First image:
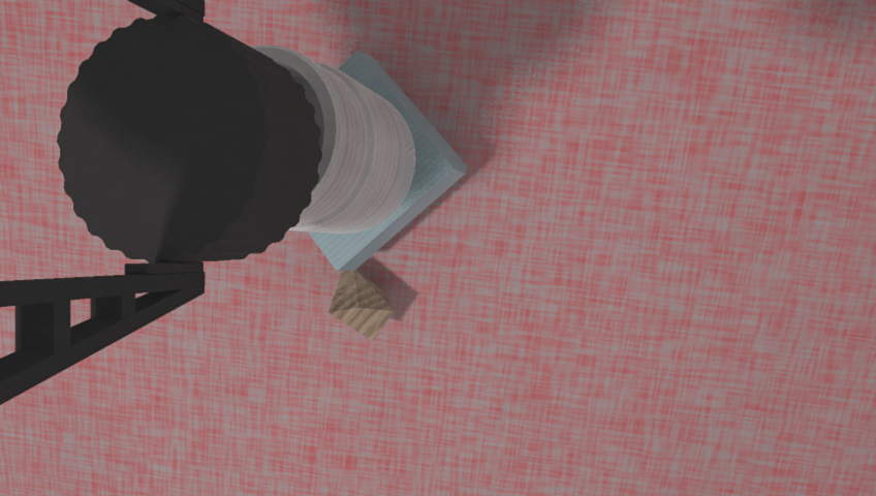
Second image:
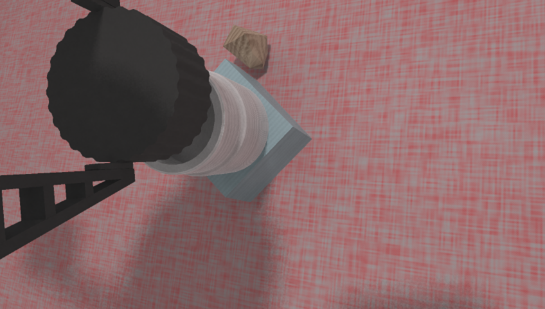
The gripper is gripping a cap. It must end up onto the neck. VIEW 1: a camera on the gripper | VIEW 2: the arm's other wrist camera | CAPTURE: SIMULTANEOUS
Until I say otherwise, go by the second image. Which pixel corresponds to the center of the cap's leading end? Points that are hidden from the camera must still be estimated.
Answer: (150, 95)
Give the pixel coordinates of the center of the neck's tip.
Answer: (172, 119)
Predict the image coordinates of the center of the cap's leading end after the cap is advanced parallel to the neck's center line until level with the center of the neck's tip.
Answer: (170, 100)
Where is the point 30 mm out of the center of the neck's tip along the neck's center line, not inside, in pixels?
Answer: (128, 111)
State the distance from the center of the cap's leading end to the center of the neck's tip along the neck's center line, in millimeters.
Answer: 14.8 mm
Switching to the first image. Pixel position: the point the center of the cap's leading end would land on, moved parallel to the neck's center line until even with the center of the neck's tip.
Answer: (258, 162)
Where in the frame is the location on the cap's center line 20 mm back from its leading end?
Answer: (170, 142)
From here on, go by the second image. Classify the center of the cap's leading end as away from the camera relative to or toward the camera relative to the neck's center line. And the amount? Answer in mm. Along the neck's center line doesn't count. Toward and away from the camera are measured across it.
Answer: away, 2.7 mm
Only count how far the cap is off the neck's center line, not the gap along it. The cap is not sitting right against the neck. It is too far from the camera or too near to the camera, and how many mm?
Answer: Too far from the camera, by 2.7 mm.
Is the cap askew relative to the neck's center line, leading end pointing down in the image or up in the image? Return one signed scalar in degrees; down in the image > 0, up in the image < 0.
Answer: 0
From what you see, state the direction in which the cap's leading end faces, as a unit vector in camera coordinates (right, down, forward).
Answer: [0.27, 0.00, 0.96]
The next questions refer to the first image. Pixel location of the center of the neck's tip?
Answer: (257, 132)
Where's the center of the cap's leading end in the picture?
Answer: (225, 155)
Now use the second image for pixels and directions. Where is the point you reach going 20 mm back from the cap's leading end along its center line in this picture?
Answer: (117, 86)
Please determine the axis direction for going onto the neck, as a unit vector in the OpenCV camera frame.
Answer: [0.27, 0.00, 0.96]
